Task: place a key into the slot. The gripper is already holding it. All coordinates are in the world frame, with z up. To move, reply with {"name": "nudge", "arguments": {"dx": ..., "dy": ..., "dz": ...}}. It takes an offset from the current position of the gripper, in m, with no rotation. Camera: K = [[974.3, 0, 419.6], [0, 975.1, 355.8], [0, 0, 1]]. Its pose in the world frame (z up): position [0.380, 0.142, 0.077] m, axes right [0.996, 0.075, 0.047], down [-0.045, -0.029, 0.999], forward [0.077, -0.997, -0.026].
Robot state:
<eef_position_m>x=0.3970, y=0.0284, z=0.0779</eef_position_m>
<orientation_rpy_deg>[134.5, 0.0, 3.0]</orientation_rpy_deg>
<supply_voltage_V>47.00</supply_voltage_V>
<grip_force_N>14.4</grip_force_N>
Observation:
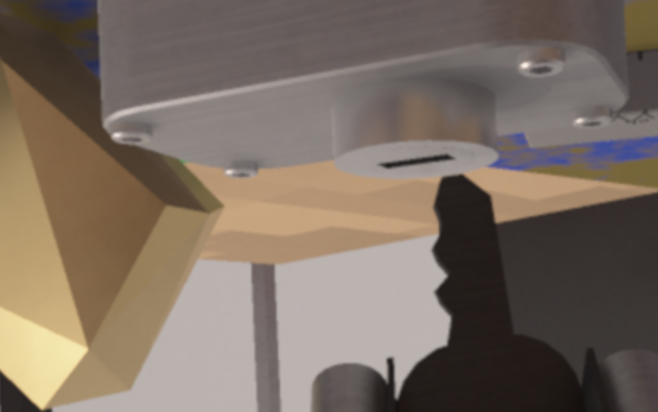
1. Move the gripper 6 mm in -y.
{"name": "nudge", "arguments": {"dx": 0.0000, "dy": -0.0060, "dz": 0.0000}}
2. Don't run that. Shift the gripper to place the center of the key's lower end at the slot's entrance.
{"name": "nudge", "arguments": {"dx": -0.0038, "dy": -0.0016, "dz": -0.0024}}
